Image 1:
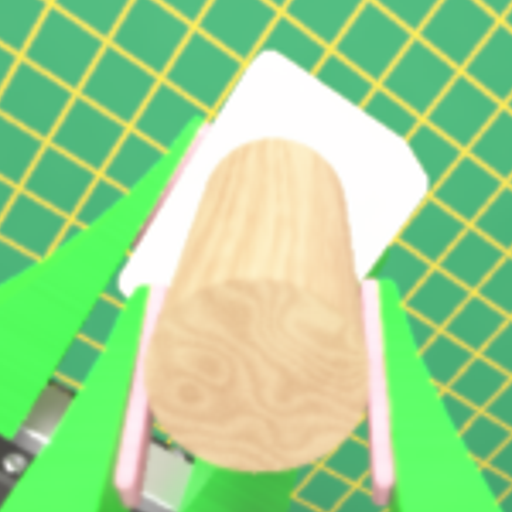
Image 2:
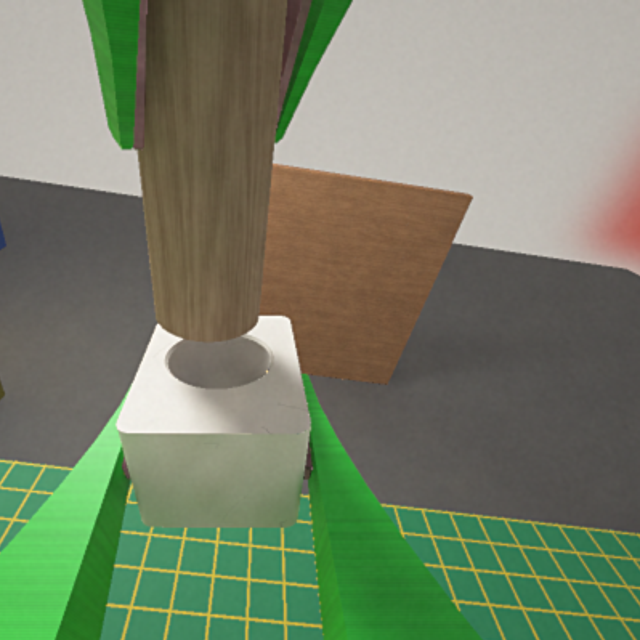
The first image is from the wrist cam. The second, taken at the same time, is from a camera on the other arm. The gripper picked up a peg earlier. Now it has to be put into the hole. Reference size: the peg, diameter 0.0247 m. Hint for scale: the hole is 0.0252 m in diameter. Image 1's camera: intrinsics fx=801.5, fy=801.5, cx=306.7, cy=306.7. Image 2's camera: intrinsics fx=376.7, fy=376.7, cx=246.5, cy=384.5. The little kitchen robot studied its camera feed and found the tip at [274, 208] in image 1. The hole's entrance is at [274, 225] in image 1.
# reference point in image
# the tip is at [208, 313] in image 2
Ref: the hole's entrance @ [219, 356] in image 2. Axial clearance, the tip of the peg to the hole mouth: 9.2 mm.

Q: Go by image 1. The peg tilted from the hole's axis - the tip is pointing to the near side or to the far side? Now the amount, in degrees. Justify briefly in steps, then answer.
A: If it were straight, the peg would be seen about 15° from end-on
It's seen about 20° from end-on
Its rear end leans 20 - 15 = 5° to the far side, so its tip points to the near side
So: Near side, 5°

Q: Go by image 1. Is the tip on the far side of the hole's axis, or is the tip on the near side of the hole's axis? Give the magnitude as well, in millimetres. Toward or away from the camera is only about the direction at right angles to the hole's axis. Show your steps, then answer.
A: Image 1: tip at [274, 208], hole at [274, 225]
Image 2: tip at [208, 313], hole at [219, 356]
Let g be the gap along the axis, d the offset away from image 1's camera, and s the offset to the right in image 1
s ≈ -0.5 mm
In image 1 it looks -2.7 mm out along the axis: 0.28 g + 0.96 d + 0.01 s = -2.7
In image 2 it looks 10.5 mm out along the axis: 0.85 g - 0.5 d + 0.18 s = 10.5
Solving: g = 9.2 mm, d = -5.5 mm
So: Near side, 5.5 mm

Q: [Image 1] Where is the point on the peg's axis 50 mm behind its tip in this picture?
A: [259, 359]

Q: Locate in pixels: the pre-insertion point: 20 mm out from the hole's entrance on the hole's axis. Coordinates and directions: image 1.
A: [269, 259]

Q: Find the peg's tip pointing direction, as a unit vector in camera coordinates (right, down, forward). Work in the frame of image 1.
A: [0.00, -0.45, 0.89]

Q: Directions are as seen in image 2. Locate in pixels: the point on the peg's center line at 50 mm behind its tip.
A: [205, 28]

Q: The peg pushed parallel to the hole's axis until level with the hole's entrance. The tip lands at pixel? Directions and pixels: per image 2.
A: [210, 346]

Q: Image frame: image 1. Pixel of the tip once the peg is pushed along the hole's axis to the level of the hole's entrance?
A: [276, 195]

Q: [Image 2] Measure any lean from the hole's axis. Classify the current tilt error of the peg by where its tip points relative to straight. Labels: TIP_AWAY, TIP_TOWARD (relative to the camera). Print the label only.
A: TIP_AWAY
